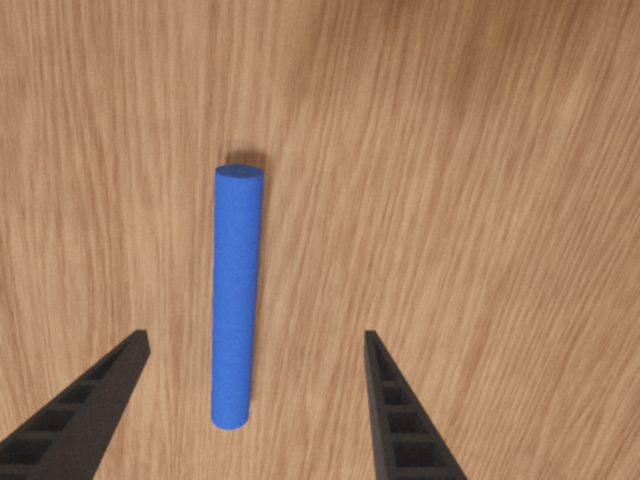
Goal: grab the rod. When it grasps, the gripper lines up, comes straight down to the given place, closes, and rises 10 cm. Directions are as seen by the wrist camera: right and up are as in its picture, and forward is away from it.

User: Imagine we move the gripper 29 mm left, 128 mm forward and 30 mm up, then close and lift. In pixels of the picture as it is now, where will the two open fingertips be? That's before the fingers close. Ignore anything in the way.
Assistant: (179, 243) and (293, 243)

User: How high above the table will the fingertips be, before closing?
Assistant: 14 mm

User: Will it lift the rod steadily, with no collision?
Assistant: Yes
